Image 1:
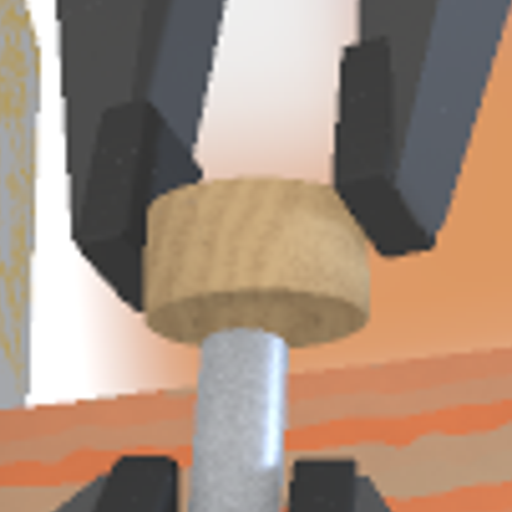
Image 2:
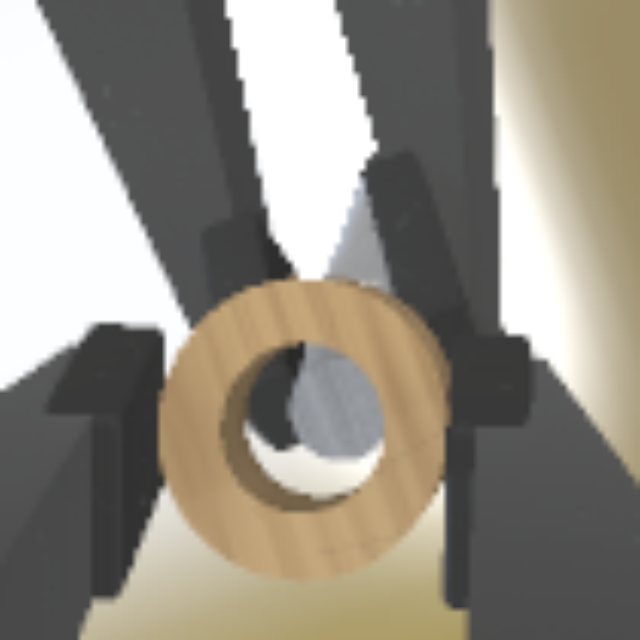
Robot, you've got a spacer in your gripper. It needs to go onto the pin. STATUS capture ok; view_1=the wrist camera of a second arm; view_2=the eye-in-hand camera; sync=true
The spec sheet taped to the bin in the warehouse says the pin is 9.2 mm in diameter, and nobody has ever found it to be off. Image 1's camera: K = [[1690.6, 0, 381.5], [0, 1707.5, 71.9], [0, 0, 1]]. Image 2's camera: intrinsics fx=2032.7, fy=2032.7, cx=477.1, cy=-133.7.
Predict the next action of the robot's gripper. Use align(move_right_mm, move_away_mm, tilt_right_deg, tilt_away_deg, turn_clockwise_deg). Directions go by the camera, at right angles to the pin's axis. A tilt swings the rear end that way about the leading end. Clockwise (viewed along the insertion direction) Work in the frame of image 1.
align(-1.2, 1.0, 3, 13, 0)
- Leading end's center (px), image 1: (257, 322)
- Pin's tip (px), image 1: (244, 350)
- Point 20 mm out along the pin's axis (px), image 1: (254, 188)
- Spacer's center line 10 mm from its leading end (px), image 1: (257, 230)
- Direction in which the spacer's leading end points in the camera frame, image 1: [0.03, 0.91, -0.41]
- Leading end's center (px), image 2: (322, 415)
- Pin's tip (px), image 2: (341, 410)
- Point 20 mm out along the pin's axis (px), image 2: (320, 488)
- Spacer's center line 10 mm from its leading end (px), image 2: (305, 425)
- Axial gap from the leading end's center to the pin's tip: 2.8 mm
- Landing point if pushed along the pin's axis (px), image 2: (325, 405)
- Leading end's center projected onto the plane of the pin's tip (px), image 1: (256, 346)
